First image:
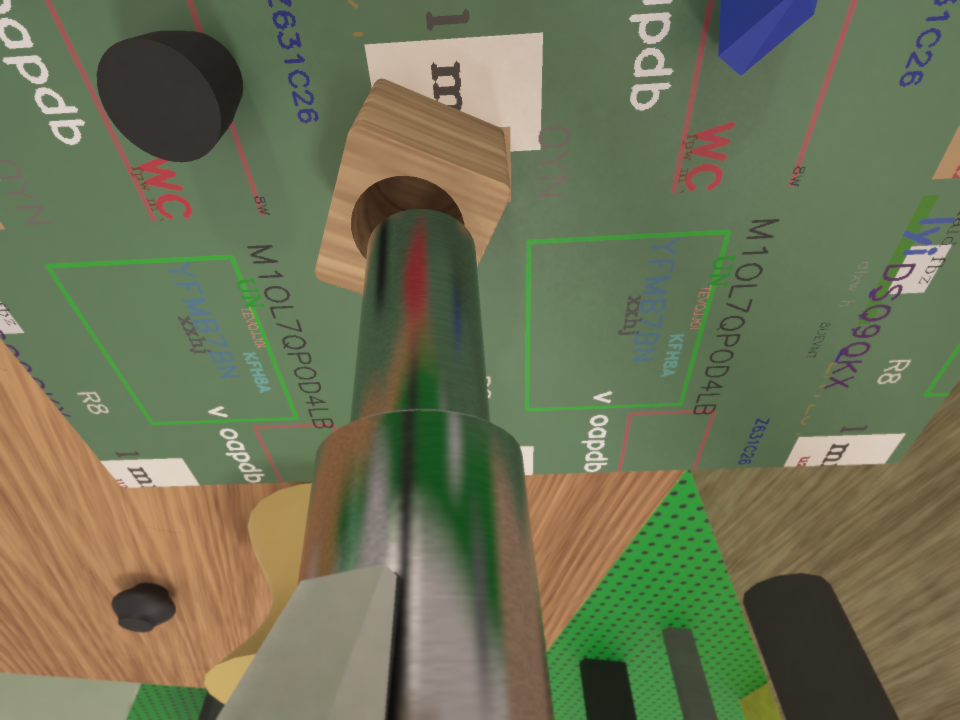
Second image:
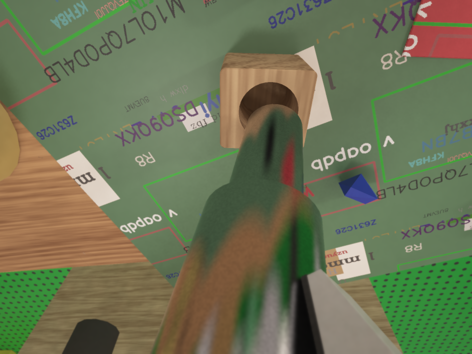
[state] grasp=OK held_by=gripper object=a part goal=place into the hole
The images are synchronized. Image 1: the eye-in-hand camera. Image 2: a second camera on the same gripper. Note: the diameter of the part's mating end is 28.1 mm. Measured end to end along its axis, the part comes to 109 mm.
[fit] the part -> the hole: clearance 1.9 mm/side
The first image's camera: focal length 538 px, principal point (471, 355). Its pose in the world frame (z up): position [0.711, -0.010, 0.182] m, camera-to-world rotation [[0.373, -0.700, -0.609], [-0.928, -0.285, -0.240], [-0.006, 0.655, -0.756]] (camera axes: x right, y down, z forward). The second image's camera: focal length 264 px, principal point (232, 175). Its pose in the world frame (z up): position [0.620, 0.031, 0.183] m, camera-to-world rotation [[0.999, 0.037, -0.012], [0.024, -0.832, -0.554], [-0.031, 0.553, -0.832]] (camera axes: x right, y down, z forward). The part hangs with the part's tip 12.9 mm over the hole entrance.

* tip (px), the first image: (422, 253)
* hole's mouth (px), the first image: (408, 231)
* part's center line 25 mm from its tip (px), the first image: (421, 325)
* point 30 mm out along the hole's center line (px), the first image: (396, 291)
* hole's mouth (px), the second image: (268, 112)
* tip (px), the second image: (273, 130)
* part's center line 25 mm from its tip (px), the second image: (269, 159)
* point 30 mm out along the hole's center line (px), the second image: (274, 136)
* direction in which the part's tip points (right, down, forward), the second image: [0.19, -0.64, 0.74]
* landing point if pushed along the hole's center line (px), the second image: (271, 120)
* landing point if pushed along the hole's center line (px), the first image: (425, 230)

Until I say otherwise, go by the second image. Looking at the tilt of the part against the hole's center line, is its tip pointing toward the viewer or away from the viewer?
toward

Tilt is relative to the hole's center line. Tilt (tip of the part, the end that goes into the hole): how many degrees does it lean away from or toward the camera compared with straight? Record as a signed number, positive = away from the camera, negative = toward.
-4°

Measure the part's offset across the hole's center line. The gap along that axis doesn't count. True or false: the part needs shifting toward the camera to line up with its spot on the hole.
True

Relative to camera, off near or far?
Far

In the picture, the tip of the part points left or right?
right

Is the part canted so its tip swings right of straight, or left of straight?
Right

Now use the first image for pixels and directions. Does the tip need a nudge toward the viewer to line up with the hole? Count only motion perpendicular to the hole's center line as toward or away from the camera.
no

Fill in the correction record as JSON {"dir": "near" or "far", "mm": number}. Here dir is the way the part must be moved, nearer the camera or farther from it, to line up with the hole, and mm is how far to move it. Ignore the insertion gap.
{"dir": "far", "mm": 1.4}
